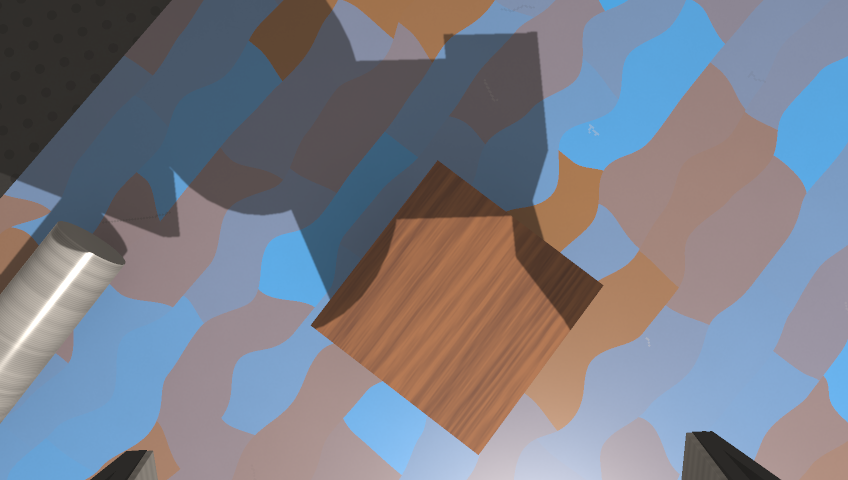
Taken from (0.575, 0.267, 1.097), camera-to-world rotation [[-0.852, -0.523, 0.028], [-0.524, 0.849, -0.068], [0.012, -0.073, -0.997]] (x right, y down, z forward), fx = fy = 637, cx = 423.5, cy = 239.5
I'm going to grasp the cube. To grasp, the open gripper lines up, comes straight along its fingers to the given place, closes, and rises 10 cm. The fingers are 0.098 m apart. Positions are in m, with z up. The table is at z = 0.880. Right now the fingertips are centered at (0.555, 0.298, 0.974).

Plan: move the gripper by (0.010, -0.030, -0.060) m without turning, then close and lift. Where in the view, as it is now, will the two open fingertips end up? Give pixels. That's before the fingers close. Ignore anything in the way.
(273, 312) and (617, 301)

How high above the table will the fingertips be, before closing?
0.035 m

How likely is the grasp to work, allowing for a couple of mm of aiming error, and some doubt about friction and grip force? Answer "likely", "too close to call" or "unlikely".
likely
